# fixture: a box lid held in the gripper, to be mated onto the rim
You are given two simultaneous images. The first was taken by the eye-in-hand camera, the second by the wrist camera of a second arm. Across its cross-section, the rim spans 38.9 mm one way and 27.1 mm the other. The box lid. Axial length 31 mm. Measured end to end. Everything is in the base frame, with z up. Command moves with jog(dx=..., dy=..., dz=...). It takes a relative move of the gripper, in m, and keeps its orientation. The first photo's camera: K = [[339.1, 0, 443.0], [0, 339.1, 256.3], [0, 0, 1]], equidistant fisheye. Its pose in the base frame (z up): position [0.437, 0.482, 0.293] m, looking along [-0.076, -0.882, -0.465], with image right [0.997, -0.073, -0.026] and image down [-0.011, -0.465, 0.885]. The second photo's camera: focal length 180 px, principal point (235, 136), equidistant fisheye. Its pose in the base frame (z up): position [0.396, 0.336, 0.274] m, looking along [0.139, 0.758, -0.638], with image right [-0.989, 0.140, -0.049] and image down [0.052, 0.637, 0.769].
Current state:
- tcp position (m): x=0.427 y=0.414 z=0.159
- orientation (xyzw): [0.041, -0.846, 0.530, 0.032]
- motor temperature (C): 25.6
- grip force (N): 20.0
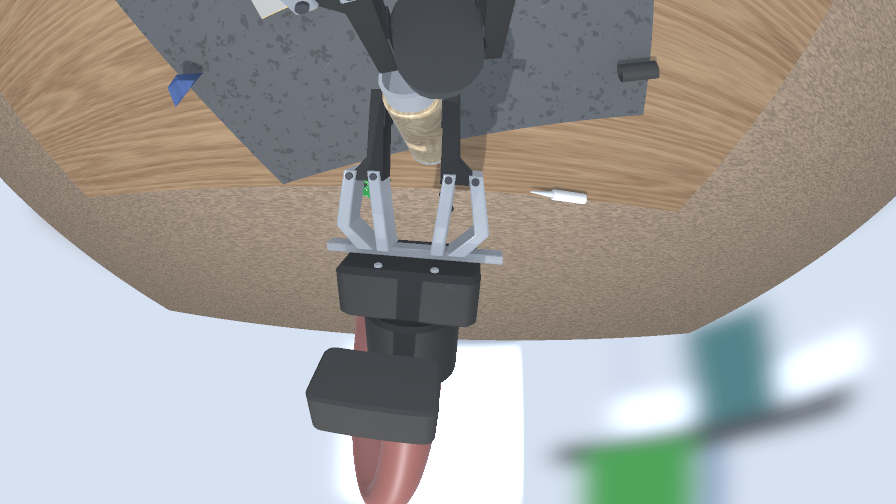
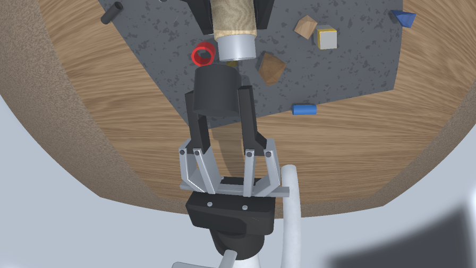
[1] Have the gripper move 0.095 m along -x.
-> jog(dx=-0.095, dy=0.000, dz=0.000)
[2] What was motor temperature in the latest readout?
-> 25.6 C
